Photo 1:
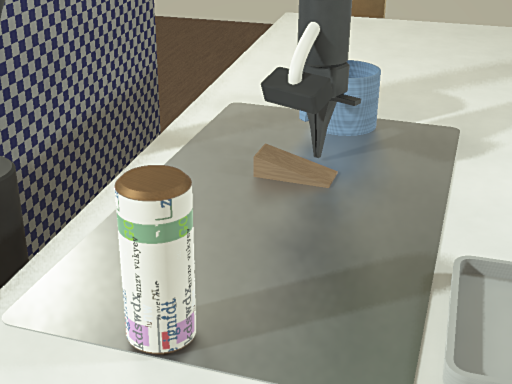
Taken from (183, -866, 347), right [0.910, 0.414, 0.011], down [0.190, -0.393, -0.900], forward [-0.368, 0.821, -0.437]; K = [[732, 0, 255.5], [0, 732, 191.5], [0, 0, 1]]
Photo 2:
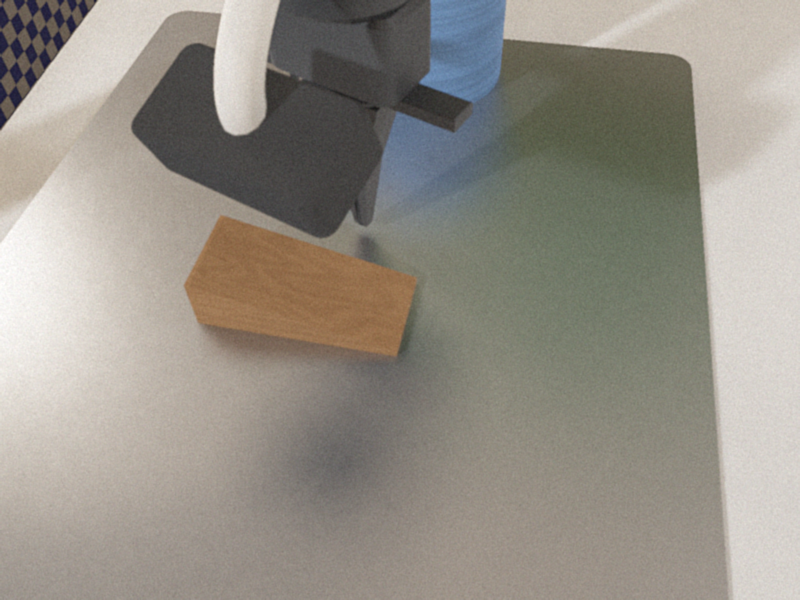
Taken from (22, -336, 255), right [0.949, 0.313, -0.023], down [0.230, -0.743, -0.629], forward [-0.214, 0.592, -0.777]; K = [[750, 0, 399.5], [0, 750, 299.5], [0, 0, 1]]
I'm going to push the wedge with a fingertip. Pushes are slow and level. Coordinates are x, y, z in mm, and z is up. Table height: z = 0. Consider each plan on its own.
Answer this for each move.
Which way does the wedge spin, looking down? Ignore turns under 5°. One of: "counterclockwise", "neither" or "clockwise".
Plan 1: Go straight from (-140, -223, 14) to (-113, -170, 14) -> clockwise
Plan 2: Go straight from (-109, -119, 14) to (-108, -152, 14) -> counterclockwise
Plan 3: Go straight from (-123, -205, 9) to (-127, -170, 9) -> clockwise
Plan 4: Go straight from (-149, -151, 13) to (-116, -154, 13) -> neither
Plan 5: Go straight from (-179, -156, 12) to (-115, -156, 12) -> neither
